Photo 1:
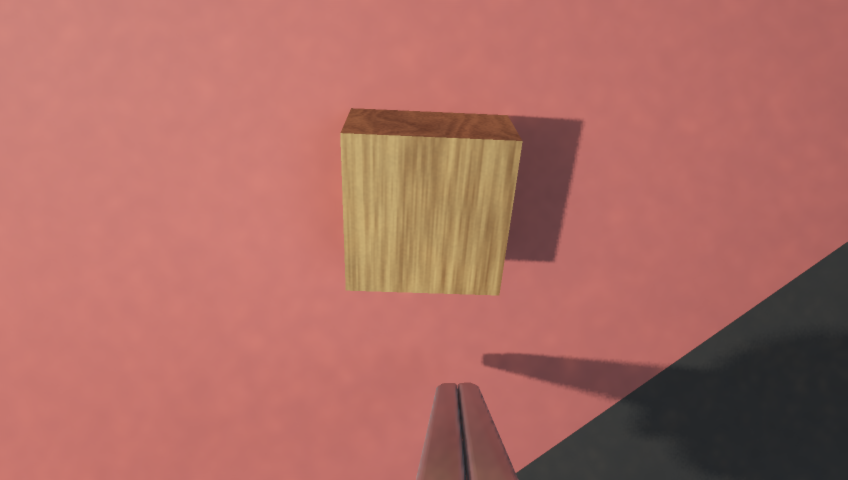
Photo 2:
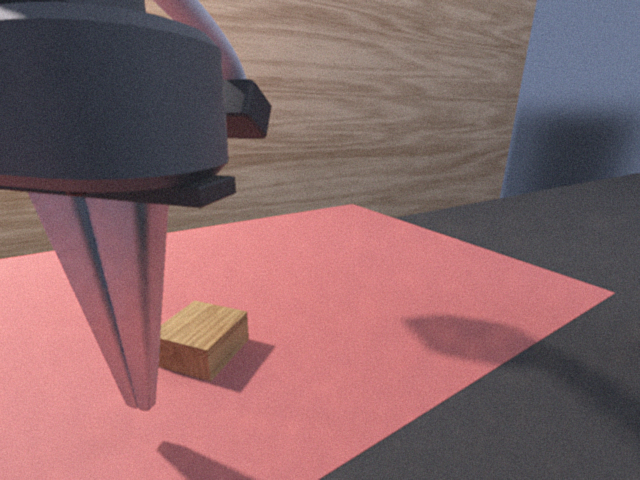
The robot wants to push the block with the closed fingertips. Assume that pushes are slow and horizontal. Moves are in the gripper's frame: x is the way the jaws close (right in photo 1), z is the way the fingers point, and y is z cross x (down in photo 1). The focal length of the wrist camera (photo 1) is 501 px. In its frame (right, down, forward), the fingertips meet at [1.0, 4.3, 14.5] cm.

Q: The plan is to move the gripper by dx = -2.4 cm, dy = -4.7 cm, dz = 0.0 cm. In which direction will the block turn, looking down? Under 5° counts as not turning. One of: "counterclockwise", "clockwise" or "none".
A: clockwise

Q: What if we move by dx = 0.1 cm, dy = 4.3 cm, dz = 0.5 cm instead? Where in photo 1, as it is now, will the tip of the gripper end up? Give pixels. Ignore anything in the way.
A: [456, 468]

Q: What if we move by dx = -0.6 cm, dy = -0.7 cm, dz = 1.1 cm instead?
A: [435, 344]

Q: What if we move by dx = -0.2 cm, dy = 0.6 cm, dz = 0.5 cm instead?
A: [450, 390]
